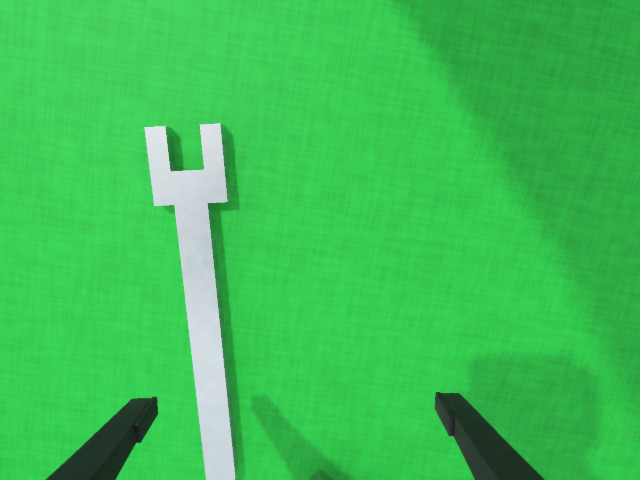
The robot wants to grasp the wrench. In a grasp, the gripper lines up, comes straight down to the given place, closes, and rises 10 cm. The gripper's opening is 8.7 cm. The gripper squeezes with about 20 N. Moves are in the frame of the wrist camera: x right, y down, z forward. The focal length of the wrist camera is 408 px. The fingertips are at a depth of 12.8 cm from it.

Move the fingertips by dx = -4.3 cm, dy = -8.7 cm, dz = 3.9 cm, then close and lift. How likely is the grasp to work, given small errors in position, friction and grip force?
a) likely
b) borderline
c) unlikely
a

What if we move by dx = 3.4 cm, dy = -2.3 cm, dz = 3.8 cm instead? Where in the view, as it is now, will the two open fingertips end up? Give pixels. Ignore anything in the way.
(278, 310) and (490, 308)

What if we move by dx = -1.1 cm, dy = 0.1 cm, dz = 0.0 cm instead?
(122, 406) and (399, 401)

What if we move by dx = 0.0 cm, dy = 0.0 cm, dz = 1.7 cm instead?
(177, 385) and (421, 381)

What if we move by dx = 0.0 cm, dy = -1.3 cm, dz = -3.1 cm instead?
(105, 404) and (471, 398)

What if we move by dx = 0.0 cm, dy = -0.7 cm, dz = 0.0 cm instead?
(158, 381) and (434, 377)

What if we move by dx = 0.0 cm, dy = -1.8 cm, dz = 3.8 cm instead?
(195, 322) and (408, 319)

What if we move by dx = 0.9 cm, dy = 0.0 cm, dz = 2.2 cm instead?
(205, 381) and (441, 377)
